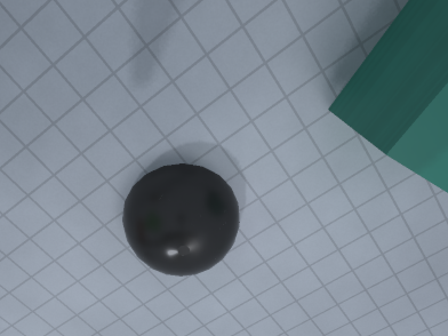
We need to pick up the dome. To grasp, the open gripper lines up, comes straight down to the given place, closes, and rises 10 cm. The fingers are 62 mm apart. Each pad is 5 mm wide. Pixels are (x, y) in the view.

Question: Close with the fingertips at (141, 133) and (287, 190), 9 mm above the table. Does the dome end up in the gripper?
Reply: No.
